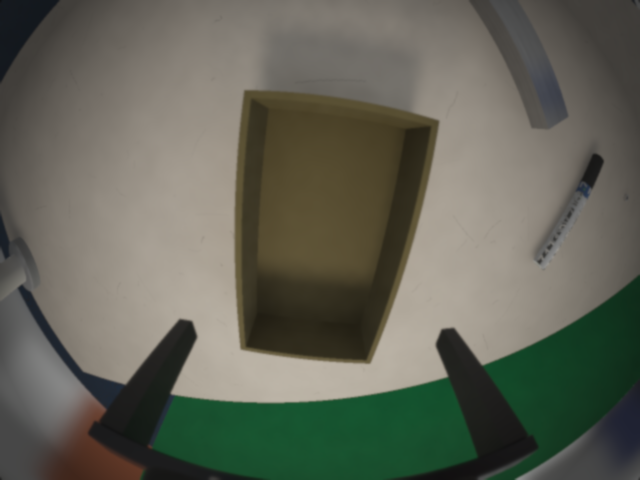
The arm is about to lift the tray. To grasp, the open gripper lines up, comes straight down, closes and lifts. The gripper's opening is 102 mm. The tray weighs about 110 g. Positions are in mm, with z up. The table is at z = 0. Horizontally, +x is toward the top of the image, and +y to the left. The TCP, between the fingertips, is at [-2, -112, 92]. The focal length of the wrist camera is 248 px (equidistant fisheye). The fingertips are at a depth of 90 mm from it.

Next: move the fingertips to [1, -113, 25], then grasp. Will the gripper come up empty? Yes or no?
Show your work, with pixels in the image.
Open fingertips: [239, 253] and [400, 258]
Their height above the table: 25 mm
Way in: clear.
The fingers overlap it by 19 mm from their tips.
Width at the pads: 96 mm
Once gripped, the pads press on it about 5° from head-on.
Weight: about 110 g
Center of mass: [321, 239], 10 mm horizontally from the middle of where it's gripped
The pads can hold that.
Answer: No

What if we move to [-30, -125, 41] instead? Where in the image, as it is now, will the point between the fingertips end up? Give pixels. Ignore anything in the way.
[339, 314]

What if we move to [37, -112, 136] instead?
[307, 369]

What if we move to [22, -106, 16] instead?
[309, 219]

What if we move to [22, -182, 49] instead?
[448, 240]

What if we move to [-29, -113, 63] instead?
[320, 337]

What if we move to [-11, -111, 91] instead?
[313, 352]

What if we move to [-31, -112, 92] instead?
[316, 381]
